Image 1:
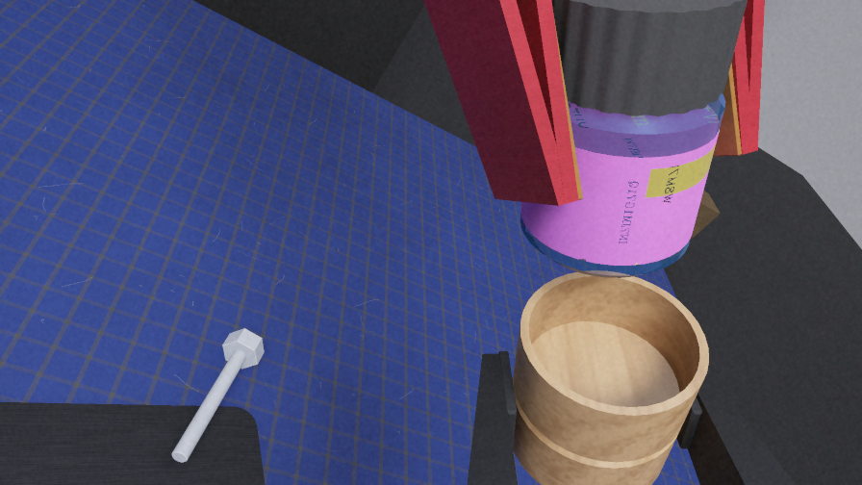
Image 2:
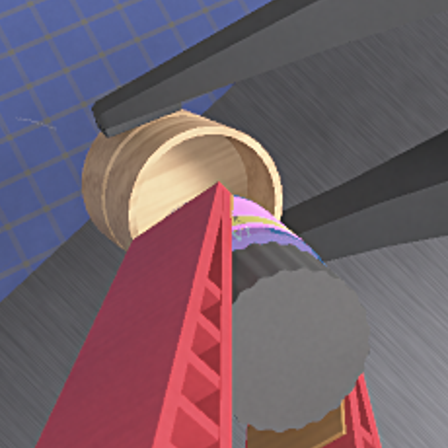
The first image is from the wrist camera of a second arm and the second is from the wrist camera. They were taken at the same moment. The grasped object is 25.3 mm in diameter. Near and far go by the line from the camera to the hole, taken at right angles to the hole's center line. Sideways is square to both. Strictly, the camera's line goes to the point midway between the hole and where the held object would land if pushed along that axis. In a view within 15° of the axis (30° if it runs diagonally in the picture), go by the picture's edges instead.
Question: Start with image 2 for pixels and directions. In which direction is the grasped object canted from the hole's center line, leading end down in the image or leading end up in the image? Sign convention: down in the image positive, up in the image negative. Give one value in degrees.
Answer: -6
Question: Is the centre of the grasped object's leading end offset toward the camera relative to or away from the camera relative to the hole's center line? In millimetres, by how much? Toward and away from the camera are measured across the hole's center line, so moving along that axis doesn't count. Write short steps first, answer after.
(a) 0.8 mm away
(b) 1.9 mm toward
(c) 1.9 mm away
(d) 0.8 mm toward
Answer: Image 2: leading end at (209, 263), hole at (207, 208)
Image 1: leading end at (601, 234), hole at (612, 335)
Let g be the gap along the axis, d the offset away from image 2's camera, and s the offset downward in image 2
s ≈ 7.9 mm
In image 2 it looks 4.8 mm out along the axis: 0.45 g + 0.89 d - 0.04 s = 4.8
In image 1 it looks 14.4 mm out along the axis: 0.67 g - 0.64 d + 0.38 s = 14.4
Solving: g = 15.2 mm, d = -1.9 mm
So: b
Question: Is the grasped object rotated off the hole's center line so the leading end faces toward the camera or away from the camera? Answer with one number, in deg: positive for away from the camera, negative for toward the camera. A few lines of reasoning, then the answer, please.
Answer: If it were straight, the grasped object would be seen about 28° from end-on
It's seen about 26° from end-on
Its rear end leans 28 - 26 = 2° toward the camera, so its leading end points away from the camera
So: 2
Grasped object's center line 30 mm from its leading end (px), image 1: (632, 44)
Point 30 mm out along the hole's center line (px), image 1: (655, 189)
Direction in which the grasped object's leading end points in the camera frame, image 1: [0.02, 0.81, 0.59]
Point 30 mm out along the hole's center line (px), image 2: (282, 250)
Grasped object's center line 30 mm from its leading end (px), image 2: (272, 330)
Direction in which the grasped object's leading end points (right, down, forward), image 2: [-0.35, -0.22, 0.91]
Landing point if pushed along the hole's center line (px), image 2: (176, 240)
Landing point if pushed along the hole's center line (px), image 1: (585, 301)
